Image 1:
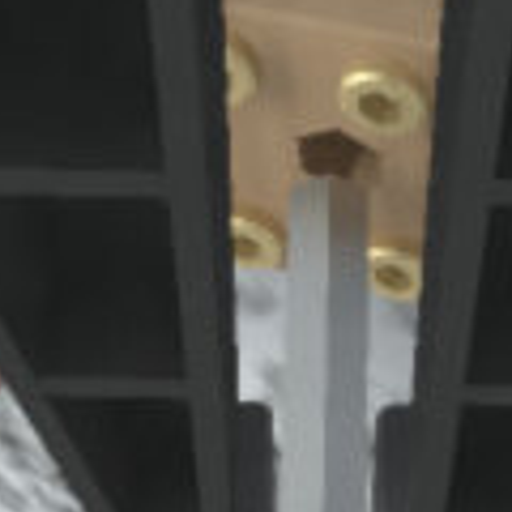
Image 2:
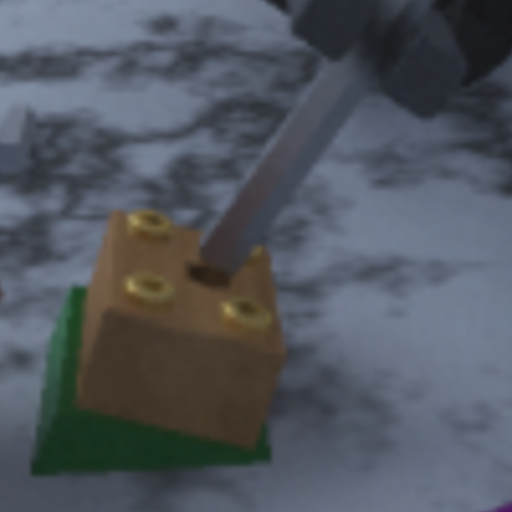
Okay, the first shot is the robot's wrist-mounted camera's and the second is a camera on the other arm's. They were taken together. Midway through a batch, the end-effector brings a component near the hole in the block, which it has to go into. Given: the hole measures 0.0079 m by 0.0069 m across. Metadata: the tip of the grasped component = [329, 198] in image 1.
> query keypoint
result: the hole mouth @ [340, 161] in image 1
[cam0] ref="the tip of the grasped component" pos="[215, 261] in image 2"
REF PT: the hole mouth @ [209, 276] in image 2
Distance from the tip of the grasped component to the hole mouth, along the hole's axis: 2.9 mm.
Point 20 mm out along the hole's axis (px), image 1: [260, 364]
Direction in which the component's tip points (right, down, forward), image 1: [0.01, -0.87, 0.49]
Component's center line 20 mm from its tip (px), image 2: [297, 145]
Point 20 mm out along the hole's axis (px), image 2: [252, 146]
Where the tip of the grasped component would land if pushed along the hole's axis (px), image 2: [209, 279]
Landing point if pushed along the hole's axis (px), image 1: [340, 170]
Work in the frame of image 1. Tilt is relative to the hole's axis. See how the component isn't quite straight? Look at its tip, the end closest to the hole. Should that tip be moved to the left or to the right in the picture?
Right
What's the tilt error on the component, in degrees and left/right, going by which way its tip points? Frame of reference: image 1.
16° left
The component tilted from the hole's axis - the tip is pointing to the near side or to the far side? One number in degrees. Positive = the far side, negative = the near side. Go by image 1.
+5
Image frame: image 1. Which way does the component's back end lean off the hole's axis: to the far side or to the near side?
Near side
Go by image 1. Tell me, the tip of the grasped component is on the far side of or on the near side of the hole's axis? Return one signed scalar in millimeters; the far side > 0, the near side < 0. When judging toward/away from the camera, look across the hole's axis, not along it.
+1.1
